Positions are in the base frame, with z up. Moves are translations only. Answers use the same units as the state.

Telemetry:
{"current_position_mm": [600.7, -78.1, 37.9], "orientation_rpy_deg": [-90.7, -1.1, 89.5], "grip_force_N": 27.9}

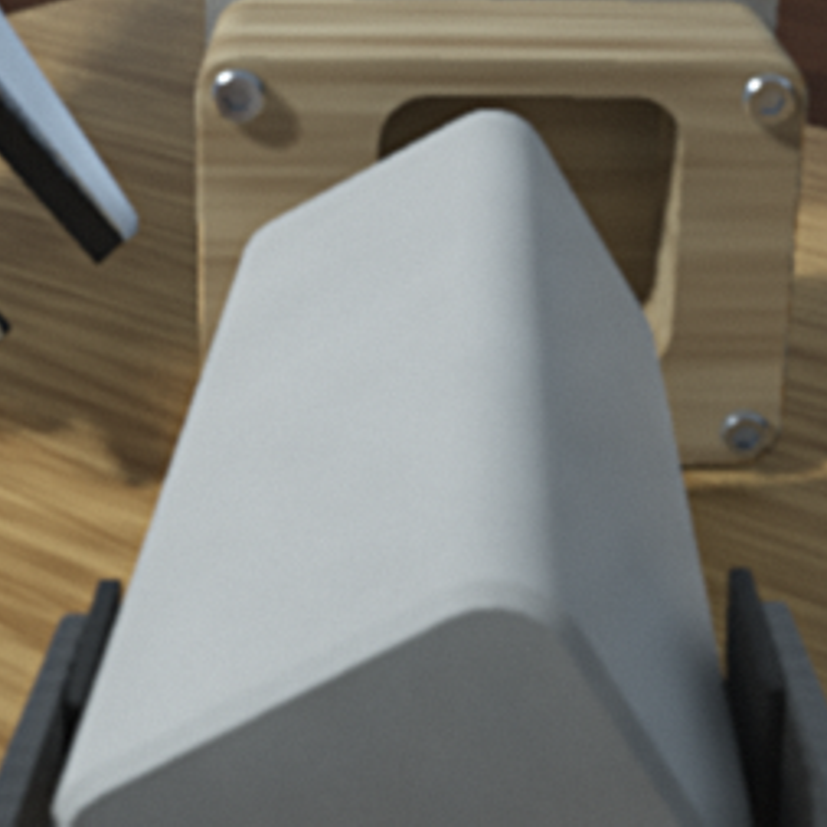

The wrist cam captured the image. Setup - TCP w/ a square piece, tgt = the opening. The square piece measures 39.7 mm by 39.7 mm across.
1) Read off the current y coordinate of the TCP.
-78.1
